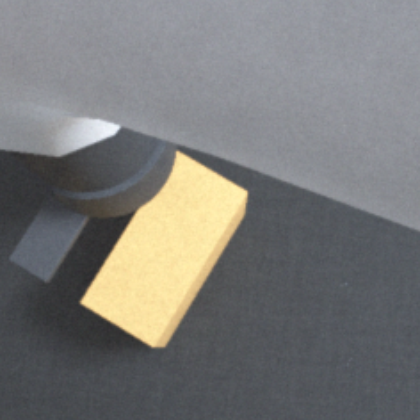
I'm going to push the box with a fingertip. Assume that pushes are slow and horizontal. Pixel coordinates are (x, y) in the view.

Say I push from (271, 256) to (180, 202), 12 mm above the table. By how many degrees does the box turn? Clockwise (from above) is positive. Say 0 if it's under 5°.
-41

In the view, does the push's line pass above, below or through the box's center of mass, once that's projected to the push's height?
Above it
